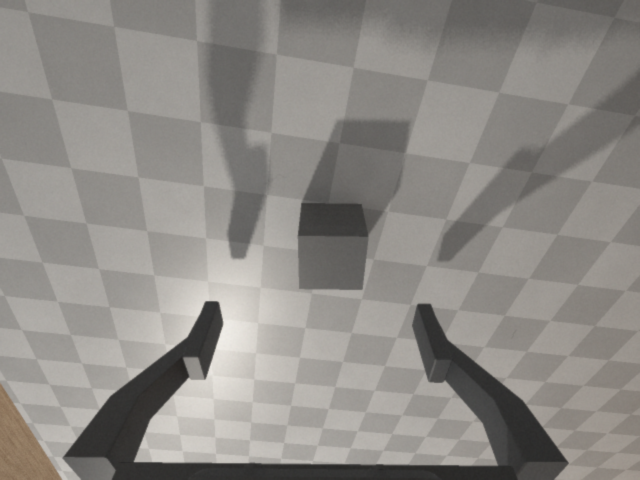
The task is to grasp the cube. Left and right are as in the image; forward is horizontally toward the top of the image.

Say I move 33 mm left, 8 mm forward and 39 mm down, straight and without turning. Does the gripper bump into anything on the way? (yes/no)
yes
